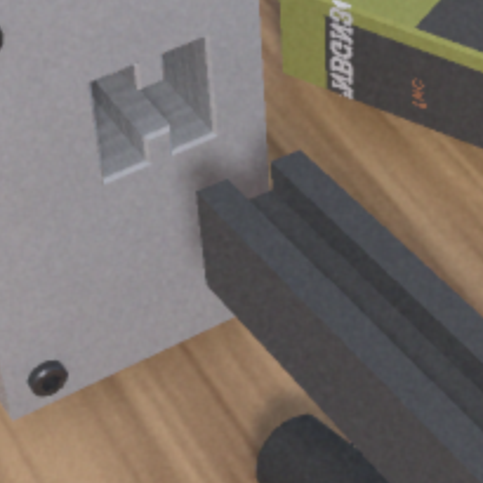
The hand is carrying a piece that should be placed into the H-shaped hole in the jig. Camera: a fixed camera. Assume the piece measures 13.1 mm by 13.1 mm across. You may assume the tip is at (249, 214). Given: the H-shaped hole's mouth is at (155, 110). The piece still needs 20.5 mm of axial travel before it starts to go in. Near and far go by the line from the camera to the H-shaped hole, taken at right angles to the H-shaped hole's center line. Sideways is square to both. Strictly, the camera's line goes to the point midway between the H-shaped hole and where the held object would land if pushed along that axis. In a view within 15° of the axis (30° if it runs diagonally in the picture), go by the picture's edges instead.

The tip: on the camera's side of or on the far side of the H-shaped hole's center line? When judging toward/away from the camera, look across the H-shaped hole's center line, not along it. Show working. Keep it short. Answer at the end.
Tip at (249, 214), H-shaped hole at (155, 110)
Gap along the axis ≈ 20.5 mm
Pushed straight in, it lands at (160, 112)
Its miss has a component of 4.3 px away from the camera
Scale that way ≈ 5.96 px/mm
Offset = 4.3 / 5.96 = 0.7 mm
Answer: Far side
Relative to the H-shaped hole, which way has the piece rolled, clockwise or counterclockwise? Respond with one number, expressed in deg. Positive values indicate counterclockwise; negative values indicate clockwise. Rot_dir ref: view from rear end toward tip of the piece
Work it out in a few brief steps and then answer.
Across its tip, its midline runs from (203, 233) to (294, 195)
Matched to the H-shaped hole, that would run from (203, 235) to (294, 194)
So it's rolled about 2° clockwise
Answer: -2
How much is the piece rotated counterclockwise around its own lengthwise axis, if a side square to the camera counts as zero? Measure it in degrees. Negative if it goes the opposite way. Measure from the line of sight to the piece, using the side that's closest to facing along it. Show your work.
Across its tip, its midline runs from (203, 233) to (294, 195)
Square to the camera, that would run from (212, 251) to (286, 177)
So it's rolled about 31° clockwise
Answer: -31
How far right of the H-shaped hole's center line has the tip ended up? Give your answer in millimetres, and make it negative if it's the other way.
0.3
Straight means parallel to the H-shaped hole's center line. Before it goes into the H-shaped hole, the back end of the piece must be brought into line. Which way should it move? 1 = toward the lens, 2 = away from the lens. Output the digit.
2
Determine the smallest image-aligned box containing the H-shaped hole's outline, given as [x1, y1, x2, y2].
[94, 44, 213, 175]
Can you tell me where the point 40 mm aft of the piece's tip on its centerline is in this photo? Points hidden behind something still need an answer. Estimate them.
(461, 425)
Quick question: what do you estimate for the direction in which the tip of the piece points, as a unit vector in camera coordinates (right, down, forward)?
[-0.55, -0.53, 0.65]
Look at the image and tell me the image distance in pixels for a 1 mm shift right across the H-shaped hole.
8.6
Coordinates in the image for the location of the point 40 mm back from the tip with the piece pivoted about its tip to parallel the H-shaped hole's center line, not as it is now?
(459, 454)
